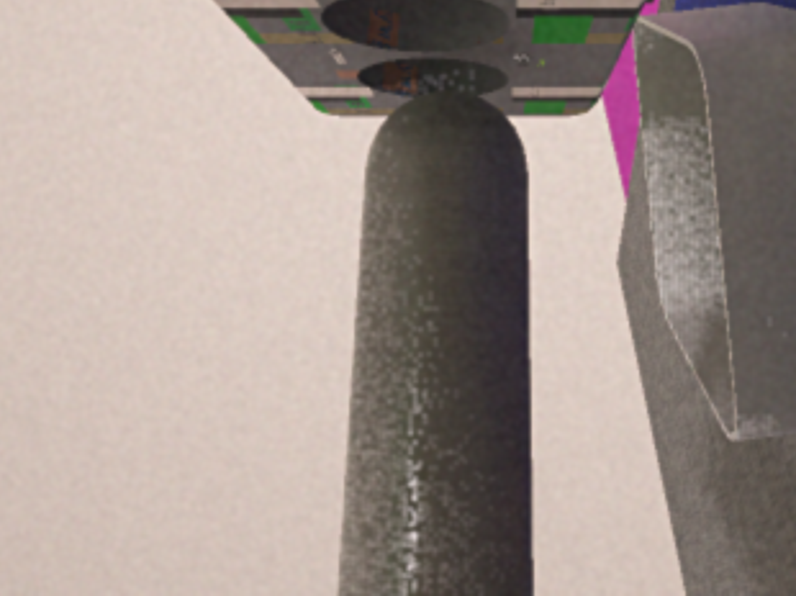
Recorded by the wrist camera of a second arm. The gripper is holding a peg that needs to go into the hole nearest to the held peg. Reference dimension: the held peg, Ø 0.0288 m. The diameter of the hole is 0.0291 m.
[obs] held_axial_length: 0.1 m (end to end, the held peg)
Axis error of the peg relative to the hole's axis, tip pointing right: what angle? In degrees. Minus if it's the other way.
0
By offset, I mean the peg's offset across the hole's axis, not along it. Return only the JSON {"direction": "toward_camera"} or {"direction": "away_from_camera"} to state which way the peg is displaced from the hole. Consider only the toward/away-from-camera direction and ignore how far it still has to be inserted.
{"direction": "toward_camera"}
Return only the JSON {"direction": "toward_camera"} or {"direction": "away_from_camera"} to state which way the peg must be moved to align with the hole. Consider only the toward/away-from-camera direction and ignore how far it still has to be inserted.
{"direction": "away_from_camera"}
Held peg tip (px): (449, 93)
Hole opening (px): (433, 79)
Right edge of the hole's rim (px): (508, 81)
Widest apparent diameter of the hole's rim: 151 px
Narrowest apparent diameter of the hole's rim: 40 px
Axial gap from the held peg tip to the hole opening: 4.2 mm
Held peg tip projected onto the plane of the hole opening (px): (449, 71)
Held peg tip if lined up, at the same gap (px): (432, 101)
